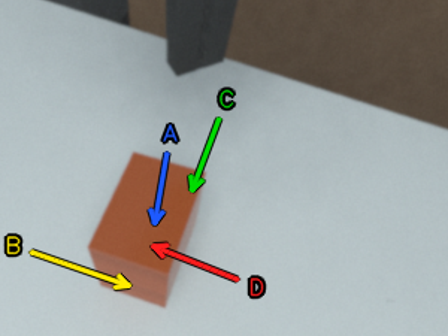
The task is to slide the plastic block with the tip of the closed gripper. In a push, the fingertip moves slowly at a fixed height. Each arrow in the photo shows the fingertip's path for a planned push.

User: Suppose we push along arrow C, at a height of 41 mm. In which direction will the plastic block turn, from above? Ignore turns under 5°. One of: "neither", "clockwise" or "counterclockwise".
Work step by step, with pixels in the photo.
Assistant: The push goes from (218, 119) to (192, 189).
In the photo, it goes mostly down.
The center of mass is at (149, 232). Projected to the push's height, it's at (149, 218).
The push's line passes right of the center of mass.
Pushing down, right of the center of mass, turns it clockwise.
Answer: clockwise
